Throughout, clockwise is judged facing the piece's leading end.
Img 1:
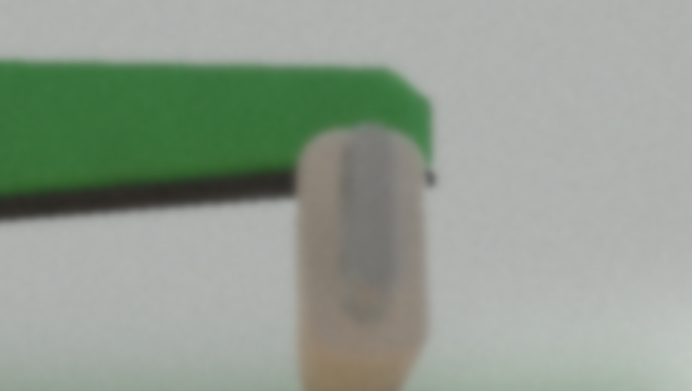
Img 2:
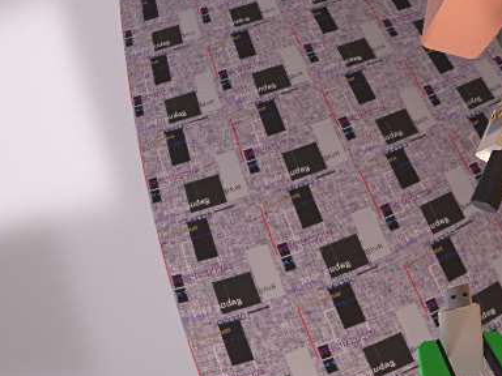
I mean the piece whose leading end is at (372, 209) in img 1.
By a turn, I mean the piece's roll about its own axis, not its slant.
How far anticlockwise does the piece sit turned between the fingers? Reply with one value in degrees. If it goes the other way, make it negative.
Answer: 2
